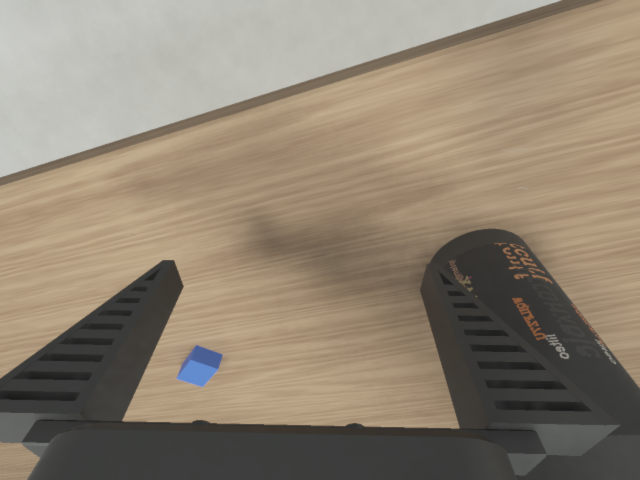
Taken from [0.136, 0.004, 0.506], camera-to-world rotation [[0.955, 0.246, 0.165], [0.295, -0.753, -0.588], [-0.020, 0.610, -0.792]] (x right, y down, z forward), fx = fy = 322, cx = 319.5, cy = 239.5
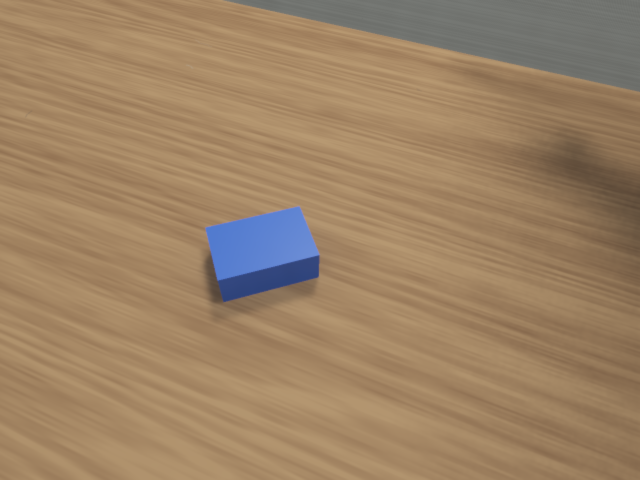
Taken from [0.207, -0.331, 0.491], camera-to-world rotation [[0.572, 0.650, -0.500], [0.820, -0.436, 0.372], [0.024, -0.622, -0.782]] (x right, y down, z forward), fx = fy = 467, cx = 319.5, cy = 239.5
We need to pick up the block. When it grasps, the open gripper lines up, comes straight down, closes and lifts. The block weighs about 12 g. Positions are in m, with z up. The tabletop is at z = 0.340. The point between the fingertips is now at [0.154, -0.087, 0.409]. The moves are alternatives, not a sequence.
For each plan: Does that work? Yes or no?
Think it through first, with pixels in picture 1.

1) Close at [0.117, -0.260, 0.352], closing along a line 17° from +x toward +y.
Open fingertips: [150, 357] and [268, 359]
Their height above the table: 0.012 m
Way in: clear.
The fingers overlap it by 0.002 m from their tips.
They meet a corner or a slope.
That's too steep for friction to hold.
Answer: No

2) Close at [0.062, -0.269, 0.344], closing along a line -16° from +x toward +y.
Open fingertips: [83, 322] and [202, 362]
Their height above the table: 0.004 m
Way in: a finger hits the block at [196, 376].
Answer: No
